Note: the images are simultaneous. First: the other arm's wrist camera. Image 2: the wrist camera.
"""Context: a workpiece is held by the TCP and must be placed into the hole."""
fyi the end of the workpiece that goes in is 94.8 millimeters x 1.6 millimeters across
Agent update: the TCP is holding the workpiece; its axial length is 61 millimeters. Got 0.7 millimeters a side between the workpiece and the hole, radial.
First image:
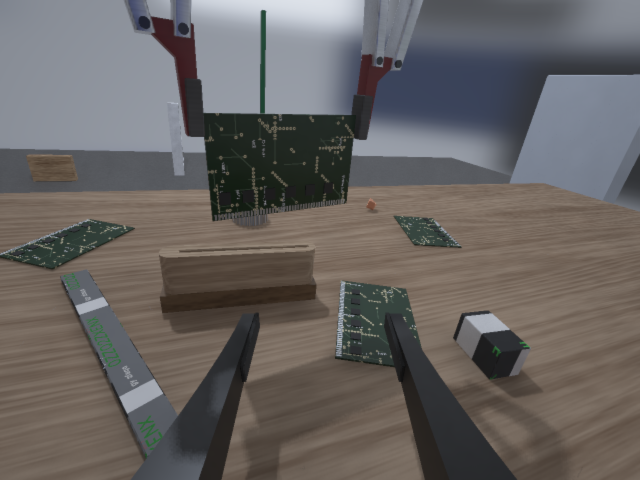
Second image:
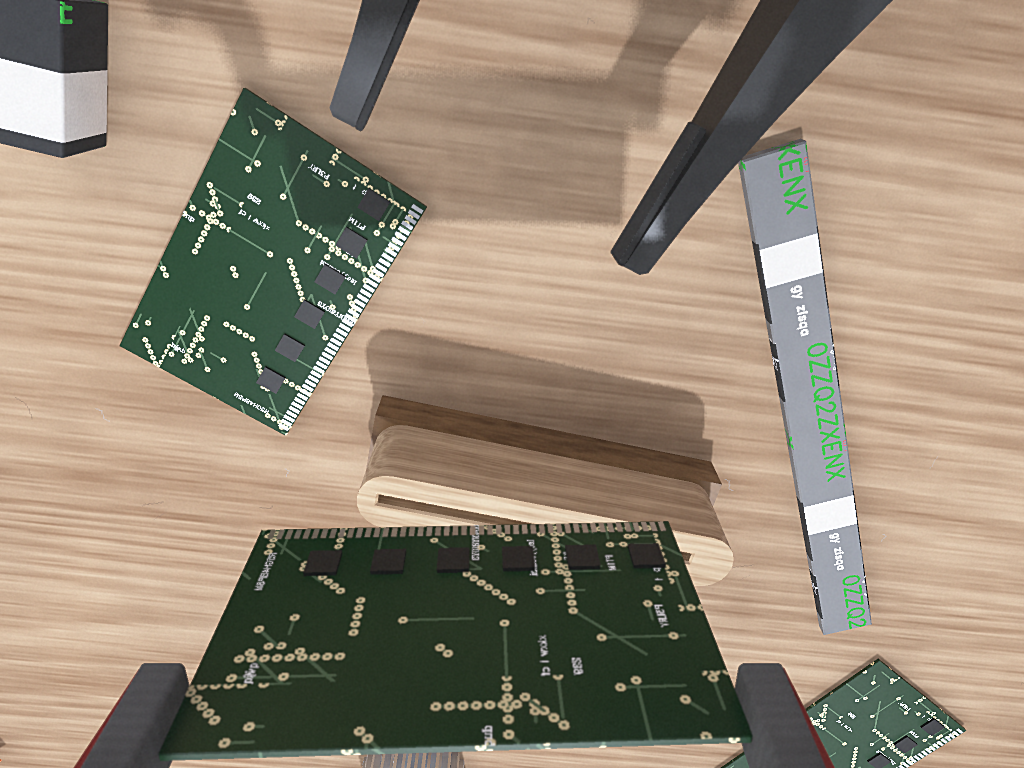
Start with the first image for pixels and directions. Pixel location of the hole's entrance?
[246, 248]

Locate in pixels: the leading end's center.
[285, 211]

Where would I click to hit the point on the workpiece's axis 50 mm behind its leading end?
[287, 133]

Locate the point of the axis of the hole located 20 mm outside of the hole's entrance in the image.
[246, 224]

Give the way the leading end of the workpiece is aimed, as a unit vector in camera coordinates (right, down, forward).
[-0.07, 0.89, 0.46]

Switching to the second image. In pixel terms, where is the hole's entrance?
[537, 529]

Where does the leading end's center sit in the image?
[466, 527]

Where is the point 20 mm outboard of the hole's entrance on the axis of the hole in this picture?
[539, 573]

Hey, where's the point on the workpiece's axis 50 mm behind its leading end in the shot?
[461, 696]

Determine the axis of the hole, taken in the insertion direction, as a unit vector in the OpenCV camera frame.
[0.00, -0.42, 0.91]

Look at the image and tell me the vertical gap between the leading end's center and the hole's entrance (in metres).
0.0395 m

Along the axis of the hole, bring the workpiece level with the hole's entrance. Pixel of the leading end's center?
[474, 444]

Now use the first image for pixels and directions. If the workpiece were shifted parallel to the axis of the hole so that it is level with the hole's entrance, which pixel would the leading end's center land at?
[283, 262]

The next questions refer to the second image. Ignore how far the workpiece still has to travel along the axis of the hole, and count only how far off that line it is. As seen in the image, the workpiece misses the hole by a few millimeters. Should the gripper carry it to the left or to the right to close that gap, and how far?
To the right, 18.5 mm

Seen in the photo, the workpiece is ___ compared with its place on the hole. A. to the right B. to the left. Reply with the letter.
B

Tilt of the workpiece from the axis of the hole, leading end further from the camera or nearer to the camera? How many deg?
further, 1 degree

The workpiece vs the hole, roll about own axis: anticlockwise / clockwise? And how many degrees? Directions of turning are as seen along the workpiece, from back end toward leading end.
anticlockwise, 13 degrees

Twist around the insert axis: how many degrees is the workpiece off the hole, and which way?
13°, counterclockwise

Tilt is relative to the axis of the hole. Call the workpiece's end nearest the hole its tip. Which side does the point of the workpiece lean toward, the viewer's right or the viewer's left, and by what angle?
The viewer's left, 2°

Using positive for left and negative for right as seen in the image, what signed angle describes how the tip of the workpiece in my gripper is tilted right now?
2°

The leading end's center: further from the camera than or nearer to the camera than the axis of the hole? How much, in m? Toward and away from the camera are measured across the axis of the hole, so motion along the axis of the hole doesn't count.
nearer, 0.0291 m

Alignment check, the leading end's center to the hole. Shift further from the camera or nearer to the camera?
further

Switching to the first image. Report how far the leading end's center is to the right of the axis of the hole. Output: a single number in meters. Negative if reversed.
+0.0269

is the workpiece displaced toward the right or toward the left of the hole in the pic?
toward the right
